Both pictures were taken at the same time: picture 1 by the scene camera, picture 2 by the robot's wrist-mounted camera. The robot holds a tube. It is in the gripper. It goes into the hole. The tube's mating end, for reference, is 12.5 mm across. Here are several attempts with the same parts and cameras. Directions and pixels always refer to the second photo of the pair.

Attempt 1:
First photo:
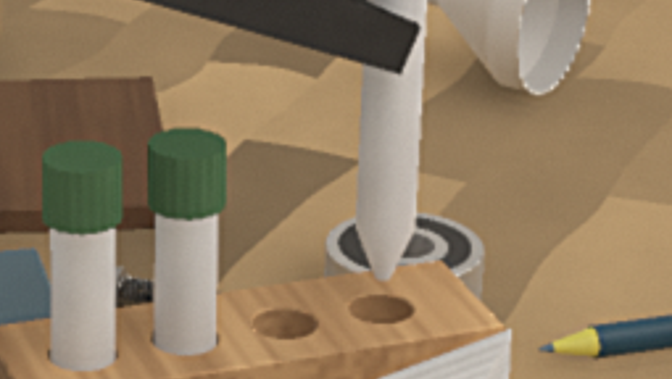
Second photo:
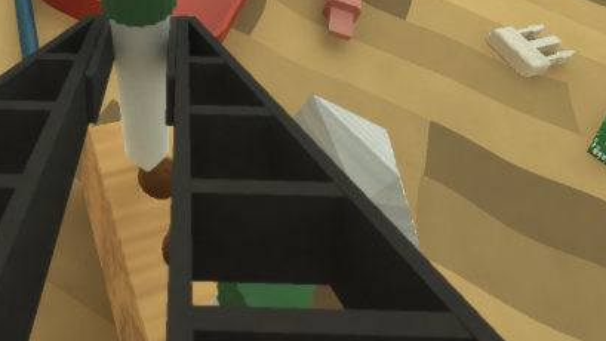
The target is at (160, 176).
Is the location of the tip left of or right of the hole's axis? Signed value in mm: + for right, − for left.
-4.4

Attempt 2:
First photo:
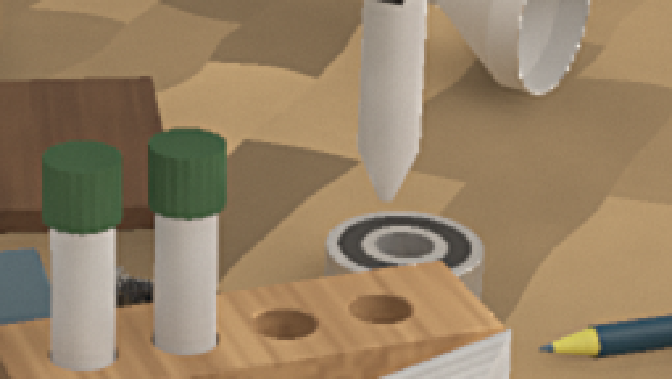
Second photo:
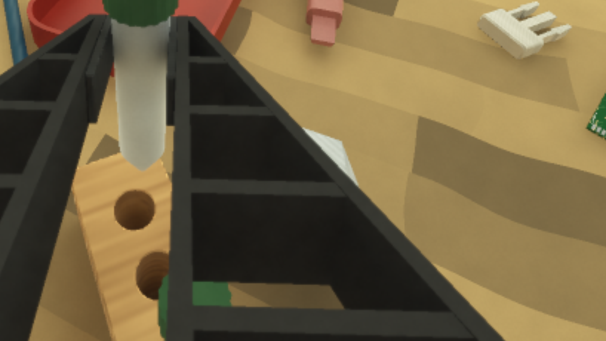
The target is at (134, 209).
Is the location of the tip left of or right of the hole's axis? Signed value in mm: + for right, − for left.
+3.2

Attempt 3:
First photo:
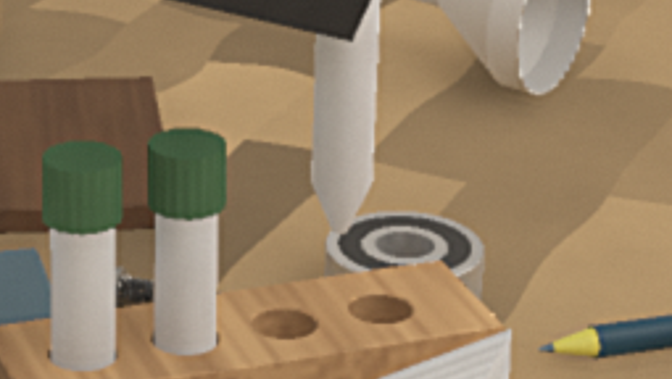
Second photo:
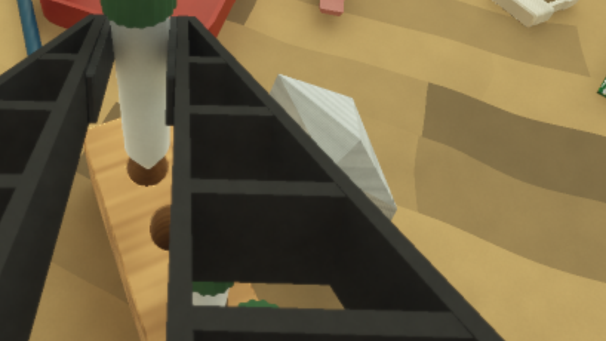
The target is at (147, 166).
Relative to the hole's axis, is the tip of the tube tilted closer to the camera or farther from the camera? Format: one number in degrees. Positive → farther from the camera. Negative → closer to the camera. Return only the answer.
0
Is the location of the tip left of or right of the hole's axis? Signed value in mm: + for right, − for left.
+0.3

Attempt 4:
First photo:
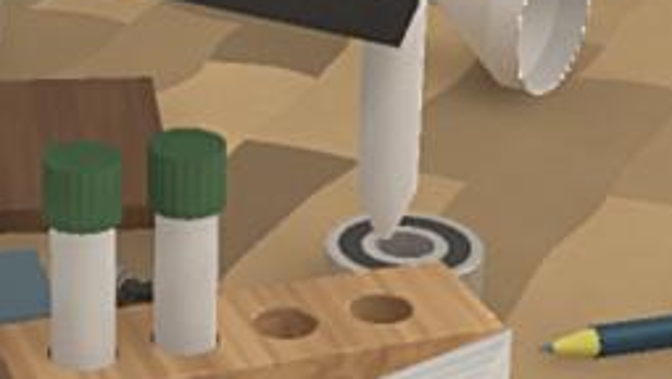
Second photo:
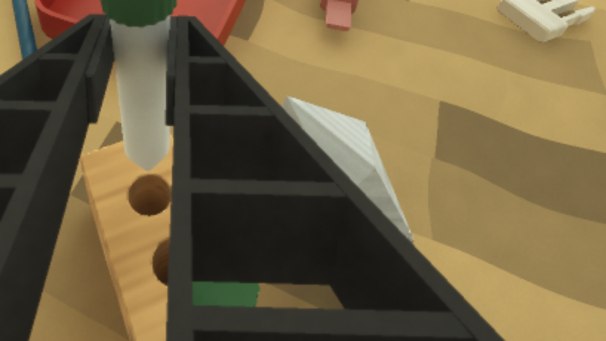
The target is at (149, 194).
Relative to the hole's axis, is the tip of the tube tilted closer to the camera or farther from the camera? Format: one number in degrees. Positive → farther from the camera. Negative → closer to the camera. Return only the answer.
0
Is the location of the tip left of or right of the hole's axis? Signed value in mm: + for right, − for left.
0.0
